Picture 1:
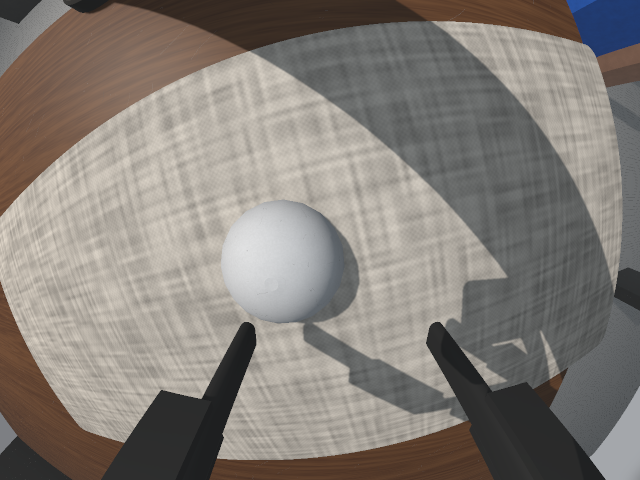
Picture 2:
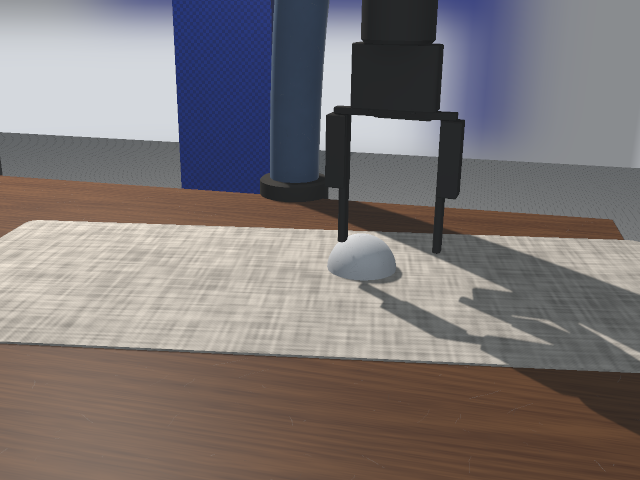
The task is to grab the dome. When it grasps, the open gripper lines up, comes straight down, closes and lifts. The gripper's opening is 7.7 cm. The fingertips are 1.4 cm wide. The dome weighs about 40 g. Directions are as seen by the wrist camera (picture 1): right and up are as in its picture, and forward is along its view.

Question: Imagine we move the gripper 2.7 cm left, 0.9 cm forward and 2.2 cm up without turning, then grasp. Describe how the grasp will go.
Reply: It slips out of the fingers as they lift.

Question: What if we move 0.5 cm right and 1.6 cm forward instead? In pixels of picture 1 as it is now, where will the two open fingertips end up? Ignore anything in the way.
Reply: [272, 325] and [424, 324]

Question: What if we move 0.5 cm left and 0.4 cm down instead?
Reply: [244, 343] and [416, 344]

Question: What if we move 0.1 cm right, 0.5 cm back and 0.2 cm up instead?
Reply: [255, 336] and [434, 335]
